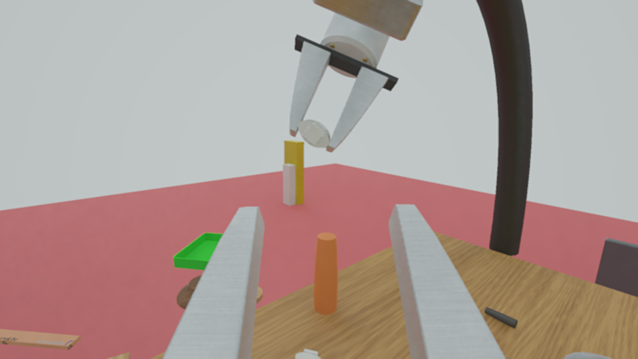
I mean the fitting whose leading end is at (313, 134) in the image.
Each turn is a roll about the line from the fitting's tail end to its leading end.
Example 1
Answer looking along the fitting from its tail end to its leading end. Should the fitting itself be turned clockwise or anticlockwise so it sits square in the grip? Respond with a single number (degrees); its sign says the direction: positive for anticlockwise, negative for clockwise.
-16

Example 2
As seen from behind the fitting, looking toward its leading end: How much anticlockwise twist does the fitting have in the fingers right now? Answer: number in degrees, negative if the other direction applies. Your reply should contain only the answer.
16

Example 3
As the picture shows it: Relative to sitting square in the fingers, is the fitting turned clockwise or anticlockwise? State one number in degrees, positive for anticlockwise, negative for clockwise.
-16
